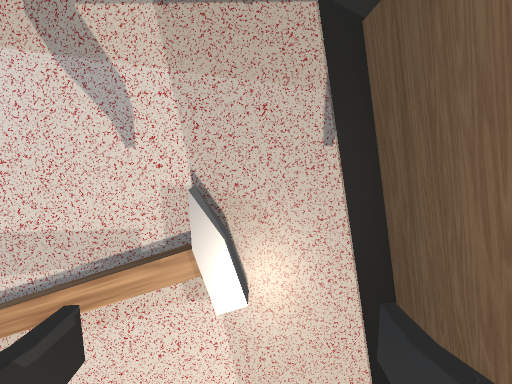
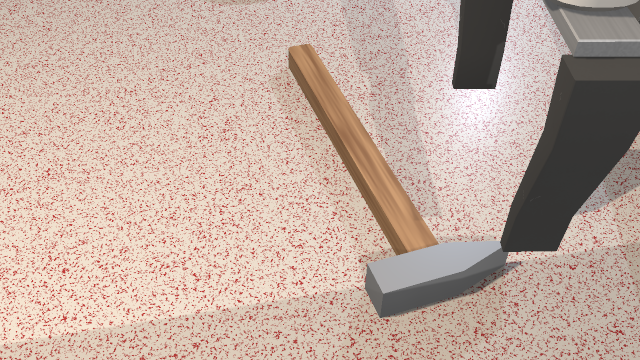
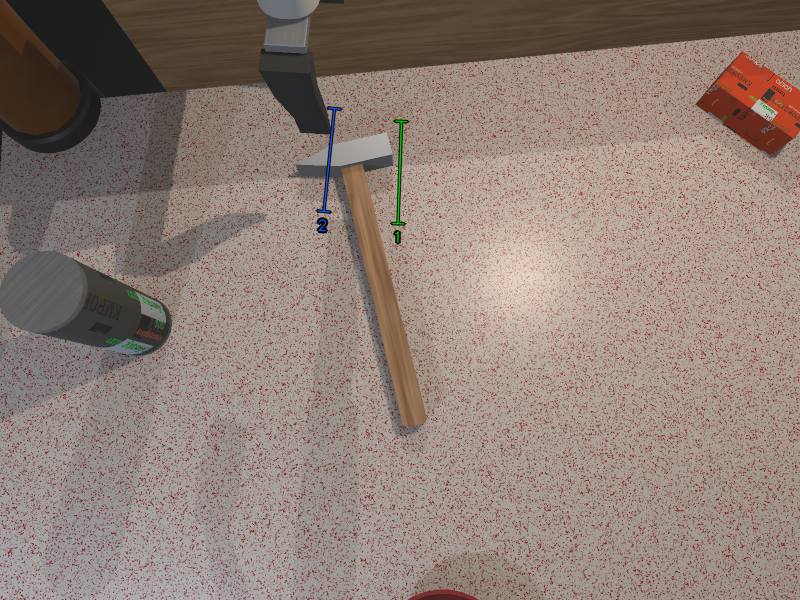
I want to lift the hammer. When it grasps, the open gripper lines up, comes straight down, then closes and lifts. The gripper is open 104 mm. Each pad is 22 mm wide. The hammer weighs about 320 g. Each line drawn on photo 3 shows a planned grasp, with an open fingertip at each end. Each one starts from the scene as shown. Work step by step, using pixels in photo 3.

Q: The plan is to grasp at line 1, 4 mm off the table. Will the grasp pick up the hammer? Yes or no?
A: Open fingertips: (398, 223) and (401, 121)
Way in: clear.
The fingers overlap it by 19 mm from their tips.
They only catch its edge, so the first finger pushes it aside.
Answer: No

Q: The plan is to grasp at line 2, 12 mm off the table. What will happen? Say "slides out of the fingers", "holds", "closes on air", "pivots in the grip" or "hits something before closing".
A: Open fingertips: (323, 211) and (334, 108)
Way in: clear.
The fingers overlap it by 10 mm from their tips.
Width at the pads: 23 mm
Once gripped, the pads press on it about 10° from head-on.
Weight: about 320 g
Center of mass: (357, 176), 30 mm horizontally from the middle of where it's gripped
The pads can hold that.
Answer: holds
